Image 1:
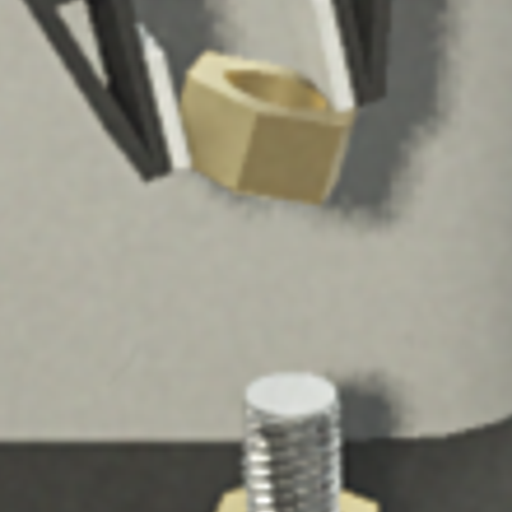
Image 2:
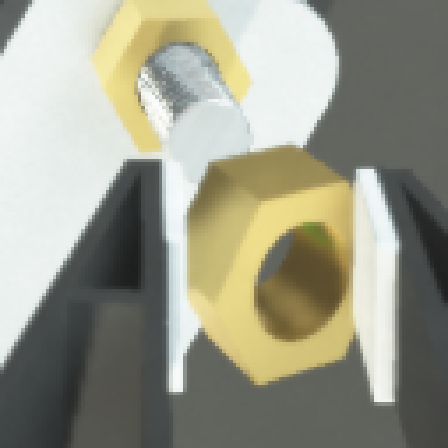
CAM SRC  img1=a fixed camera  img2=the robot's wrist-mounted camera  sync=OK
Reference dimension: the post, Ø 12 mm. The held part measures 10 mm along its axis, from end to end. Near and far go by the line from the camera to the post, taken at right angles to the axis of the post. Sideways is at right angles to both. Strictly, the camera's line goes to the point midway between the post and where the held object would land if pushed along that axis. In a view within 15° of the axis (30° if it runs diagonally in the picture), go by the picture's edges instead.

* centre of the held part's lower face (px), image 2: (248, 235)
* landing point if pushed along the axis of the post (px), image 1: (256, 385)
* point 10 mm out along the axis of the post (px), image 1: (289, 319)
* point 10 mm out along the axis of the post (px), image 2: (230, 181)
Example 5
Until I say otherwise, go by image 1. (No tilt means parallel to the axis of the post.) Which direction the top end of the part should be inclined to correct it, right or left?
It should be inclined to the left.
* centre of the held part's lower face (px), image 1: (251, 169)
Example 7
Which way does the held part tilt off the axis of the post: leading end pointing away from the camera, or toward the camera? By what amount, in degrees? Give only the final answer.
toward, 7 degrees
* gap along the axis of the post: 28.7 mm
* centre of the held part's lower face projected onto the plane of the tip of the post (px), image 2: (187, 118)
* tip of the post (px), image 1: (290, 393)
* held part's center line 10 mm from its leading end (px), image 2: (301, 280)
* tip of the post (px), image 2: (210, 143)
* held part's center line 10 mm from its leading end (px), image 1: (274, 90)
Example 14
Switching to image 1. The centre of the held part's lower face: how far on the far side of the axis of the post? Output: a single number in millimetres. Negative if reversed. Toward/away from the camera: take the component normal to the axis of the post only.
2.4
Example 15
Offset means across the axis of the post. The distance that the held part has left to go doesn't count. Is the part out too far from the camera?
Yes
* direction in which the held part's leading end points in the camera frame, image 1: [-0.29, 0.86, 0.41]
